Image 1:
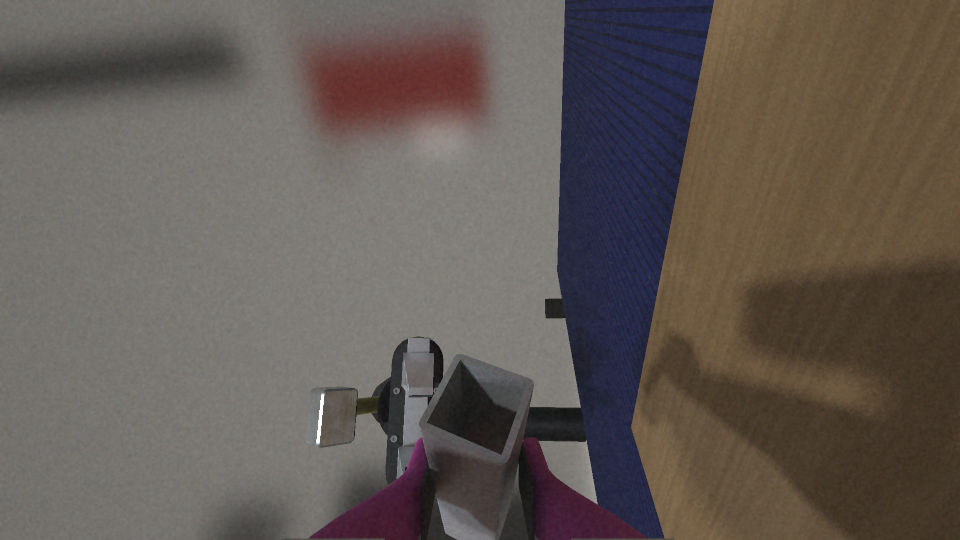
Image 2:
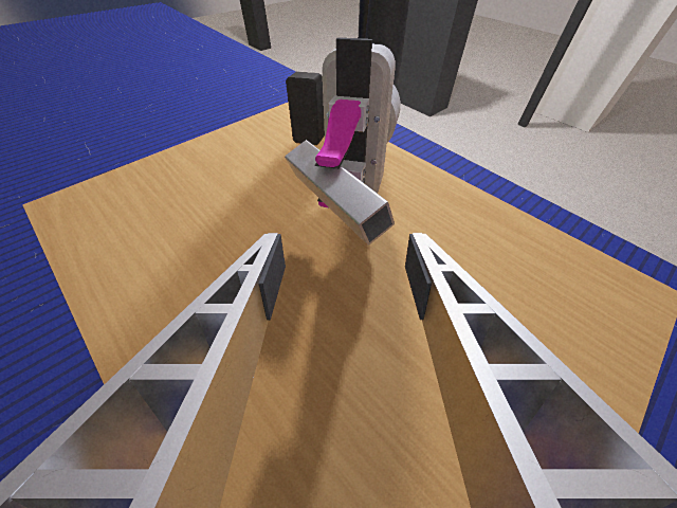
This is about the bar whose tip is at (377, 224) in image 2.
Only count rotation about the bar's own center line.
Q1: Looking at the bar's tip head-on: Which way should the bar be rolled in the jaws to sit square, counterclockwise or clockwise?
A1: Clockwise

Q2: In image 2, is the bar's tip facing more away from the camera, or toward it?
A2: Toward

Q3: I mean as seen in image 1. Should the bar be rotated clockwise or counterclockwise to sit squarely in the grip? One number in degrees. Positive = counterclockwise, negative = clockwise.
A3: 23

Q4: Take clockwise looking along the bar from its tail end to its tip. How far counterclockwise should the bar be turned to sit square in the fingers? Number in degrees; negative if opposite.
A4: 23
